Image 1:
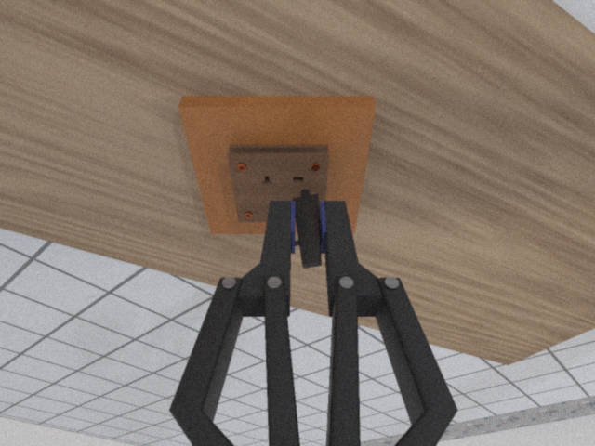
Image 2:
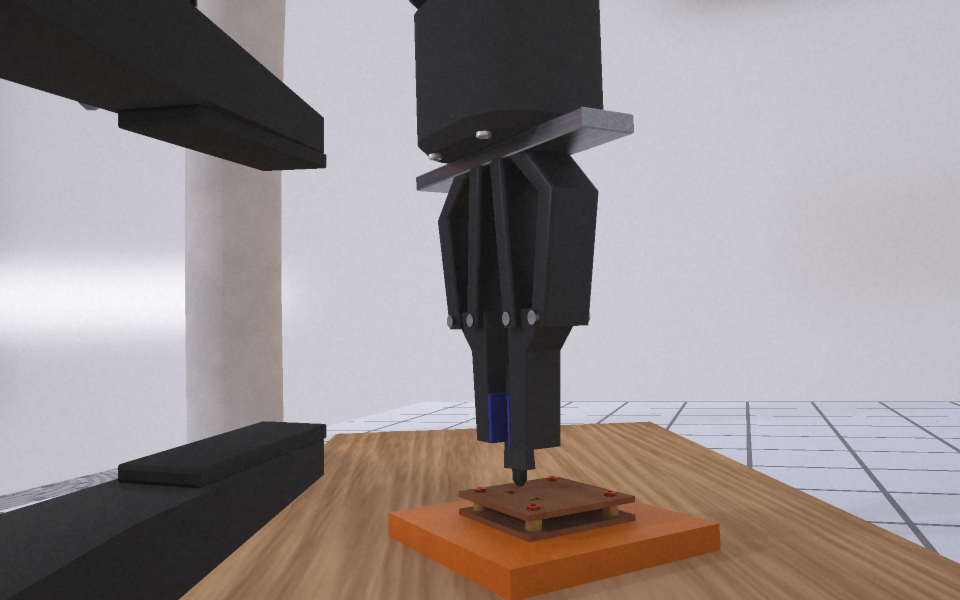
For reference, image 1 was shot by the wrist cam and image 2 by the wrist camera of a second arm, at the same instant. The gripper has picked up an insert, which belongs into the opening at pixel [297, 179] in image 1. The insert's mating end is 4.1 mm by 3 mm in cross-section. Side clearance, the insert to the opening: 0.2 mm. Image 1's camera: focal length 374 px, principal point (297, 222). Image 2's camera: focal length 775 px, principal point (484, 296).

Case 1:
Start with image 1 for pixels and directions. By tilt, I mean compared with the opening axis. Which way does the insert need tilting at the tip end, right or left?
Right
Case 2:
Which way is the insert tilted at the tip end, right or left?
Left
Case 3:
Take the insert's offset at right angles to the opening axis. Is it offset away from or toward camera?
Away
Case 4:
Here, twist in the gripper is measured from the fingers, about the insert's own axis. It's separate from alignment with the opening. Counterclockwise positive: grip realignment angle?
-11.1°
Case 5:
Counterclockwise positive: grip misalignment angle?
+11.1°
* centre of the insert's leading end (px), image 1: (305, 190)
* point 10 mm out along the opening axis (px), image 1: (297, 195)
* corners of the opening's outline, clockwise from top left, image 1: (292, 176), (302, 176), (302, 182), (292, 182)
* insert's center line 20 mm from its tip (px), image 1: (308, 223)
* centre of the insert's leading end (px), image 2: (520, 485)
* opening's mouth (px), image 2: (512, 492)
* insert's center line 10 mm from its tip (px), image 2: (519, 456)
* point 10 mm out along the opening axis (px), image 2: (511, 462)
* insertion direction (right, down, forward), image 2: [0.03, 1.00, -0.04]
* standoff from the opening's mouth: 0.9 mm
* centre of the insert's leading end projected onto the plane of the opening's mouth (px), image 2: (520, 488)
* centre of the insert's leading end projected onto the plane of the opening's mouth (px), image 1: (305, 188)
